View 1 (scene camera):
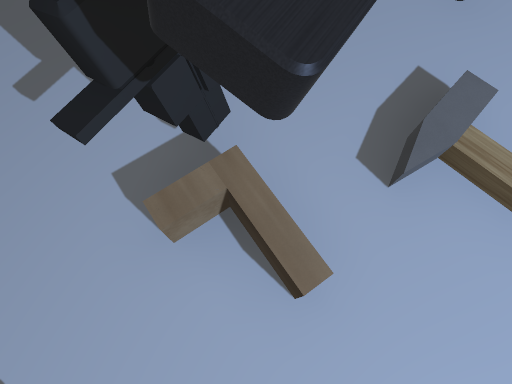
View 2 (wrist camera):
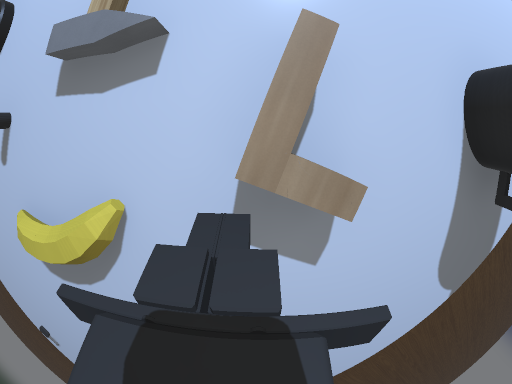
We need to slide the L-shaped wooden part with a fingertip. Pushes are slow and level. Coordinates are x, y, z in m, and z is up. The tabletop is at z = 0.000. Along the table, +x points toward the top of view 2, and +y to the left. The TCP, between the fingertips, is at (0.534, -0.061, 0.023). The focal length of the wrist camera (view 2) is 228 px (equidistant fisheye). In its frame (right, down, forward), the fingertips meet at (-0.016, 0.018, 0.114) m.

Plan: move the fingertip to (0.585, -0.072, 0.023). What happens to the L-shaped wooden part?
It slides, and turns clockwise by about 20° (seen from above).
